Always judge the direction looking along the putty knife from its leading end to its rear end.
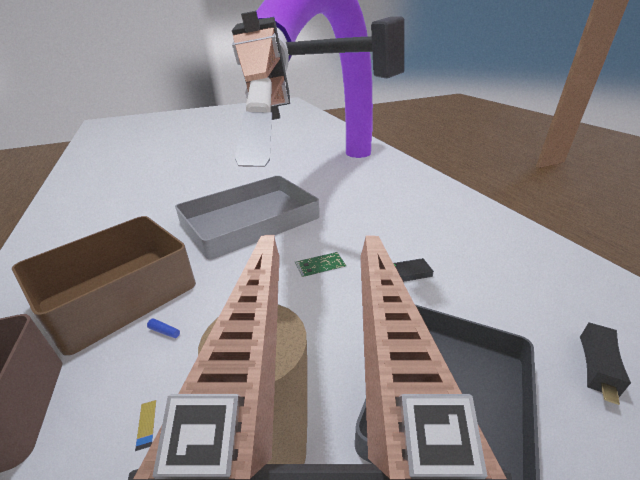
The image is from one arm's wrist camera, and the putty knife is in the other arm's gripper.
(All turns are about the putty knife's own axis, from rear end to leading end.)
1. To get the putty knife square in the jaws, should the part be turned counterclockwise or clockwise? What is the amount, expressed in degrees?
counterclockwise, 12°
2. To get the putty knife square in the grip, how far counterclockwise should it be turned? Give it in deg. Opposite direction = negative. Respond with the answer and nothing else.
12
